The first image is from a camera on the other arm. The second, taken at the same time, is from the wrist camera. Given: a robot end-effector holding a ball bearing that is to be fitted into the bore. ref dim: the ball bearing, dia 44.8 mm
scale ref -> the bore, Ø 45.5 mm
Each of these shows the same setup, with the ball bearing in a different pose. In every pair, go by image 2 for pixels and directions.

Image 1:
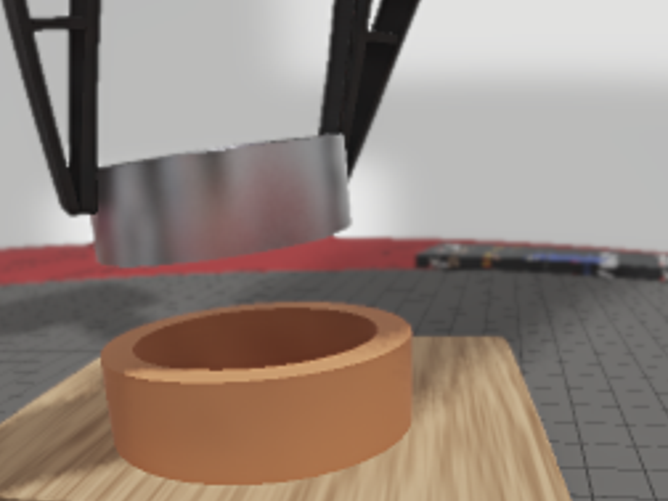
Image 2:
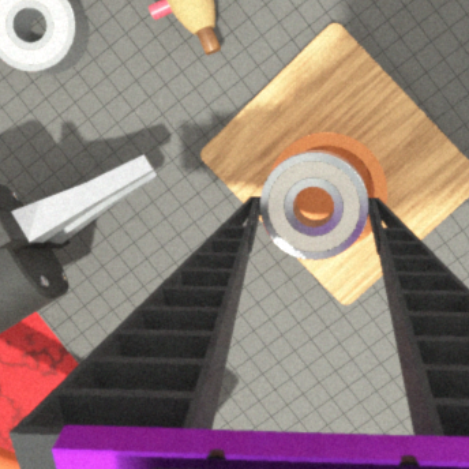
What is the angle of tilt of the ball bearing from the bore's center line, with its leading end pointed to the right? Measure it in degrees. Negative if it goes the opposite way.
4
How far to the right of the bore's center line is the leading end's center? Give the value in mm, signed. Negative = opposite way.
-5
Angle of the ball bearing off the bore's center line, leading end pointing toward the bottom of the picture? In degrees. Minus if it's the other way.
-1
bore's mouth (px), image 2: [326, 192]
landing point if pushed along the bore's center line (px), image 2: [316, 194]

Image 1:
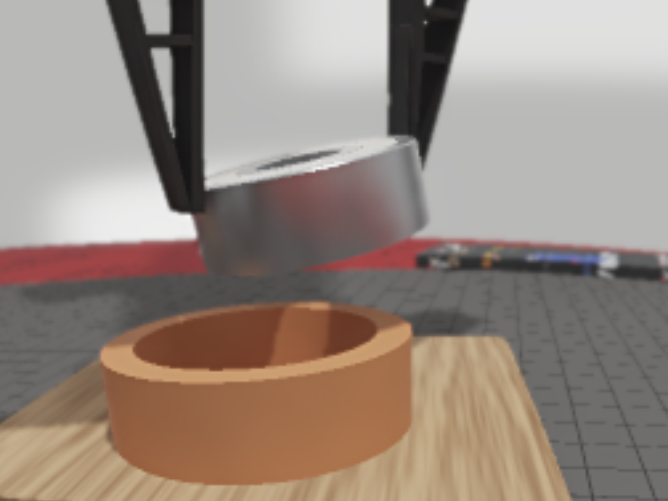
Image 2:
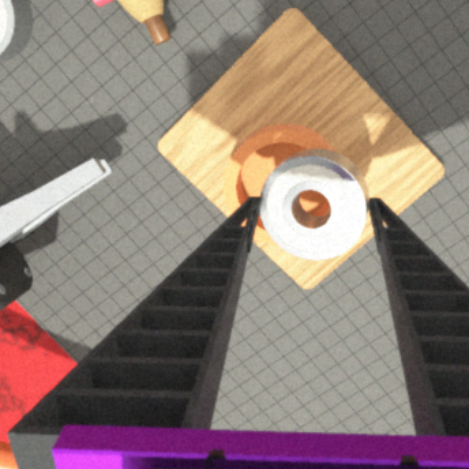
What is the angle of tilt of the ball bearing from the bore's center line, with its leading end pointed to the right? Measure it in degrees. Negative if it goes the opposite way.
11
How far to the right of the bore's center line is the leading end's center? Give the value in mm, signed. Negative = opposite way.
16
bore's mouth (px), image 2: [283, 189]
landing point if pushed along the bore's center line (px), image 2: [318, 187]

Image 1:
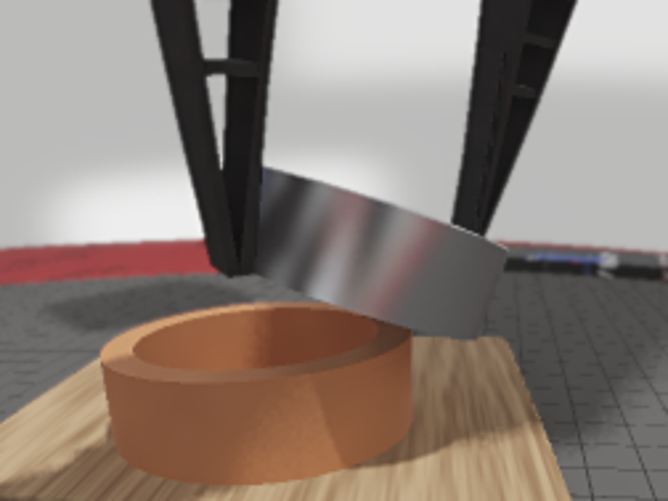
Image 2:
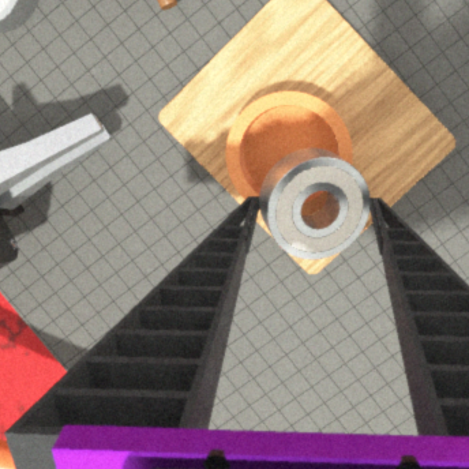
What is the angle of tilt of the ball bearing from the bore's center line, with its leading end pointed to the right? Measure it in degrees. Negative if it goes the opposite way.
-18
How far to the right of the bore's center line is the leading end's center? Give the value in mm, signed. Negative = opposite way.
9
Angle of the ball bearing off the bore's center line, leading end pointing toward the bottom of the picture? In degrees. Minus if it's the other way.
-10
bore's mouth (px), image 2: [288, 155]
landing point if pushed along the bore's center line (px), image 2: [309, 194]
